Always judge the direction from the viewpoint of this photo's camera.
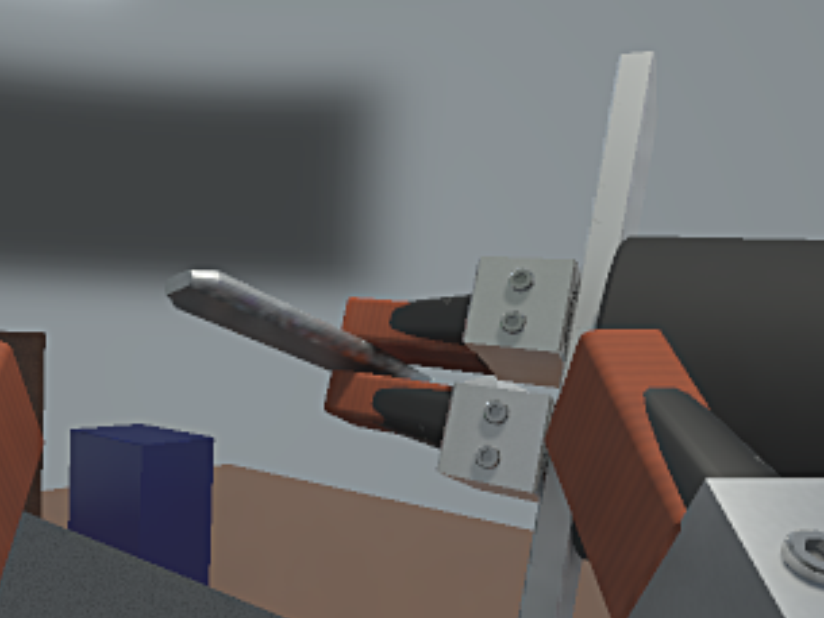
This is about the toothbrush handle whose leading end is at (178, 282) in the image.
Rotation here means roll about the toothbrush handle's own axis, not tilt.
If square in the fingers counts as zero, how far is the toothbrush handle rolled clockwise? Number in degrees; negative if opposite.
-16
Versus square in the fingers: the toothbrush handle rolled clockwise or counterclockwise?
counterclockwise
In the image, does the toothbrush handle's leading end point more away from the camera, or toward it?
toward
